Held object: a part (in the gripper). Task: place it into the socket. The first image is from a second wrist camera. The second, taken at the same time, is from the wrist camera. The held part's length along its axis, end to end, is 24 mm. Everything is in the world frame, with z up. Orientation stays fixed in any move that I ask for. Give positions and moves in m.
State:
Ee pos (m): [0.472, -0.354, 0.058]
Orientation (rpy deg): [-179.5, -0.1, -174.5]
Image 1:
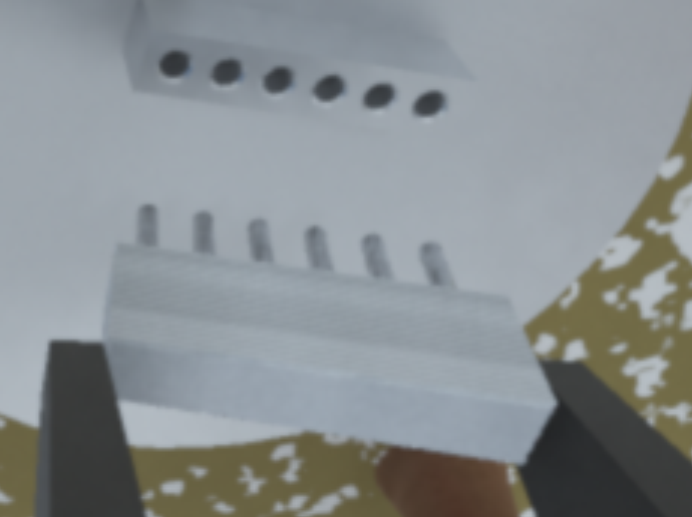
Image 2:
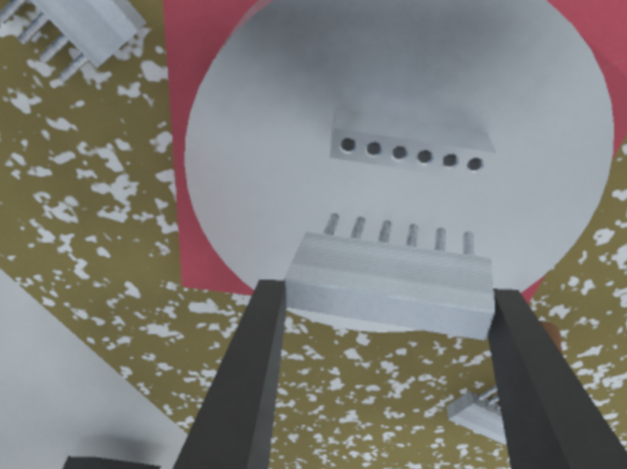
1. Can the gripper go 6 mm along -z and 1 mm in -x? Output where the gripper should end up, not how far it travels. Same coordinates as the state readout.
[0.471, -0.354, 0.052]

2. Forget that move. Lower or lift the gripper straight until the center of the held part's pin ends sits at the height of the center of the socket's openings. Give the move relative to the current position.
[0.000, 0.000, -0.011]
